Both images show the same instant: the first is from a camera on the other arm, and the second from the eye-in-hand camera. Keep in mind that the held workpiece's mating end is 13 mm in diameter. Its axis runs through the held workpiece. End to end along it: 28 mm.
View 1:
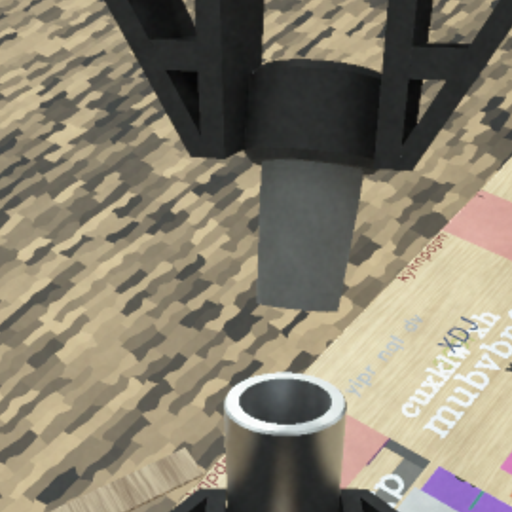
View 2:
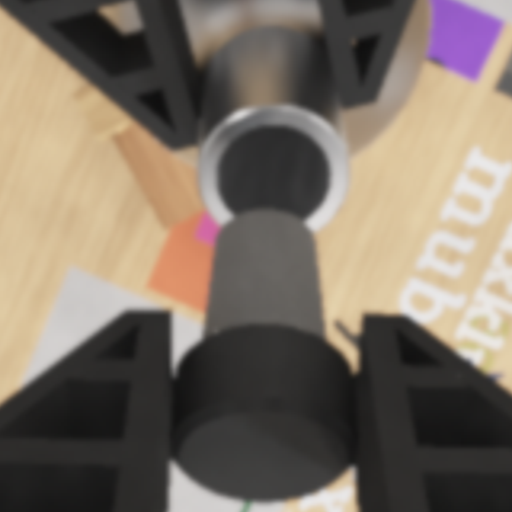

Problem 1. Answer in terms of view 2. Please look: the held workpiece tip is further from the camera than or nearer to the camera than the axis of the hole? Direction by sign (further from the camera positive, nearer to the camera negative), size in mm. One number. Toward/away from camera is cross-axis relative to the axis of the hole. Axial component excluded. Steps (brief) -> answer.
View 2: leading end at (265, 245), hole at (273, 178)
View 1: leading end at (297, 307), hole at (285, 400)
Let g be the gap along the axis, d the offset away from view 2's camera, and s the offset to the right in view 2
s ≈ -1.2 mm
In view 2 it looks 7.2 mm out along the axis: 0.43 g + 0.9 d + 0.01 s = 7.2
In view 1 it looks 12.6 mm out along the axis: 0.87 g + 0.48 d + 0.09 s = 12.6
Solving: g = 13.8 mm, d = 1.4 mm
So: +1.4
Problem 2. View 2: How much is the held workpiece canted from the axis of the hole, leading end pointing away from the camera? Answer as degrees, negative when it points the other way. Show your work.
If it were straight, the held workpiece would be seen about 28° from end-on
It's seen about 48° from end-on
Its rear end leans 48 - 28 = 20° further from the camera, so its leading end points nearer to the camera
So: -20
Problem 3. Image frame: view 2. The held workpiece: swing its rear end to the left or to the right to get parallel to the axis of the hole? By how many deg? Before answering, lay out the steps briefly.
Leading end at (265, 245)
20 mm back along its center line: (263, 394)
If it were straight, that would be at (267, 344)
The difference has a component of 5.4 px to the left
At about 10.23 px/mm, that's 5.4 / 10.23 = 0.5 mm
Its rear end leans asin(0.5 / 20) = 1° that way, so its leading end points to the right
So: 1° right
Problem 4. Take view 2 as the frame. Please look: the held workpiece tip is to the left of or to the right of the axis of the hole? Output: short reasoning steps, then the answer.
Leading end at (265, 245), hole at (273, 178)
Gap along the axis ≈ 13.8 mm
Pushed straight in, it lands at (263, 189)
Its miss has a component of 9.8 px to the left
Scale that way ≈ 8.49 px/mm
Offset = 9.8 / 8.49 = 1.2 mm
So: left
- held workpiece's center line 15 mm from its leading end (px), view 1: (310, 187)
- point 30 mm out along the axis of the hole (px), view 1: (290, 183)
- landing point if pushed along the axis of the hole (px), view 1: (294, 396)
